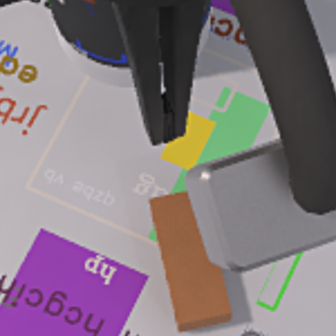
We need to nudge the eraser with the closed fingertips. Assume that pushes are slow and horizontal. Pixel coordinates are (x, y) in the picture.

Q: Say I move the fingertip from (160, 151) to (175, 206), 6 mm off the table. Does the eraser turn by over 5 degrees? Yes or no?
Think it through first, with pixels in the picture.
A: In the picture, it goes mostly down.
The center of mass is at (189, 259).
The push's line passes through the center of mass.
Pushing down, through the center of mass, slides it with almost no turn.
Answer: No
